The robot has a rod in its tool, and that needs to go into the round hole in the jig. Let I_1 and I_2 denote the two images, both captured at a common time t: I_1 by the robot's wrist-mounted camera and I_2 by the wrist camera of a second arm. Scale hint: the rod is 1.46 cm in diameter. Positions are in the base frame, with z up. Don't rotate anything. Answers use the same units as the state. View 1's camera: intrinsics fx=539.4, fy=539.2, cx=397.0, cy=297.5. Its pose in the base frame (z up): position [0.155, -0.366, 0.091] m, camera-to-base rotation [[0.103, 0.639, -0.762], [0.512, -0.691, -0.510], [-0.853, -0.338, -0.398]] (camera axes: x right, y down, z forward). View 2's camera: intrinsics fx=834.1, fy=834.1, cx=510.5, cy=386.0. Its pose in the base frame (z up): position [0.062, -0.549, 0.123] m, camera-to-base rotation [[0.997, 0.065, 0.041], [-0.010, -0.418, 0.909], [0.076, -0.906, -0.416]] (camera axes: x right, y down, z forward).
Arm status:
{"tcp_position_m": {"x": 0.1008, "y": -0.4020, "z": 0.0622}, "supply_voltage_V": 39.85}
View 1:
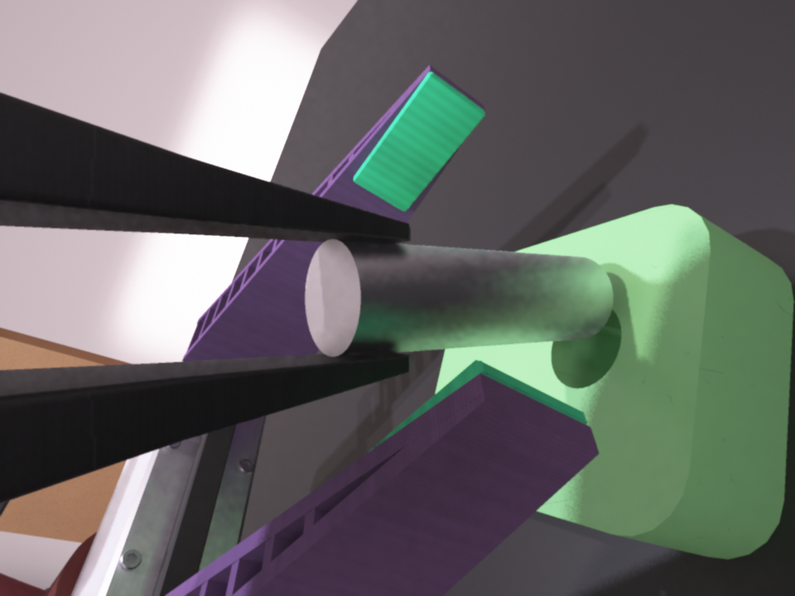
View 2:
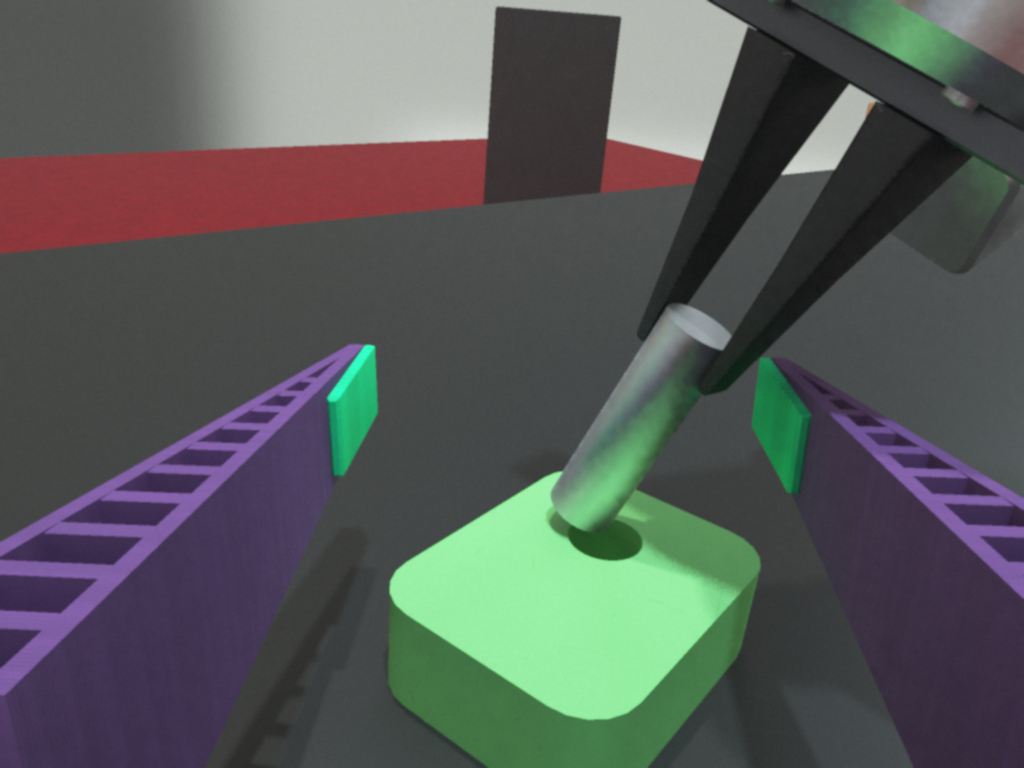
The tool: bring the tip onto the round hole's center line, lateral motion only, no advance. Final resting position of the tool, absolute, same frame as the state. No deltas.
{"x": 0.1060, "y": -0.4071, "z": 0.0622}
